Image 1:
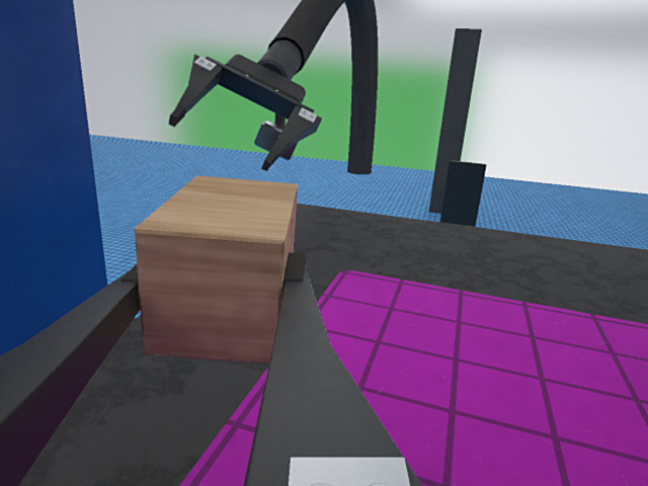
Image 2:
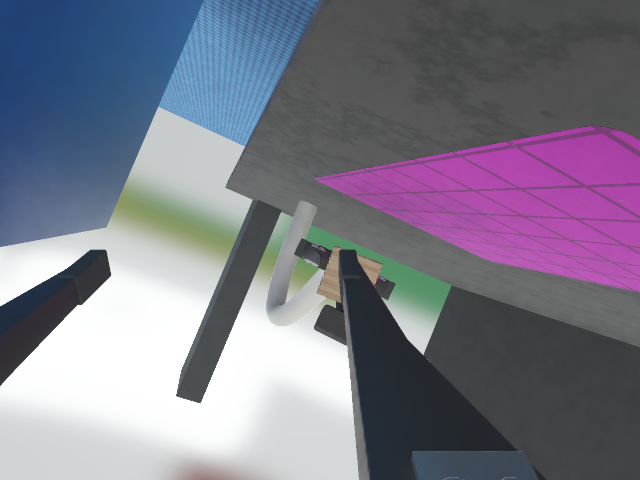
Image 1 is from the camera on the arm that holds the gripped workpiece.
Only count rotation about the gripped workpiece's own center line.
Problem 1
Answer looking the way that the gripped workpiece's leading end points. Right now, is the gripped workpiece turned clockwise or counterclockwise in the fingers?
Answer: Clockwise
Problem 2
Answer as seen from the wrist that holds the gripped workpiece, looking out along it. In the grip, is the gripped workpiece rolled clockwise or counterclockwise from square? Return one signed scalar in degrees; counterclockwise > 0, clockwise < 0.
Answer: -5
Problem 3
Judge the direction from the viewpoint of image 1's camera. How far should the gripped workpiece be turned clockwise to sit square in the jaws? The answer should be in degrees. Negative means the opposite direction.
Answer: -5
